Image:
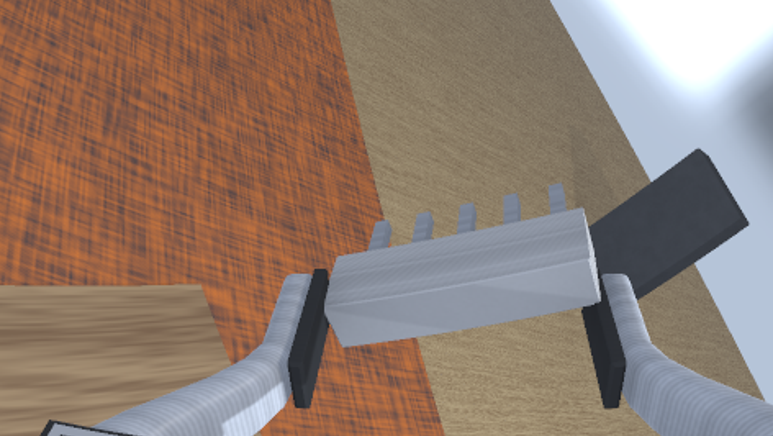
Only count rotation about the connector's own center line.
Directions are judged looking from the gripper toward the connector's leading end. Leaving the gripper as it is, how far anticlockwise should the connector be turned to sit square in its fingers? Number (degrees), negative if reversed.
-16
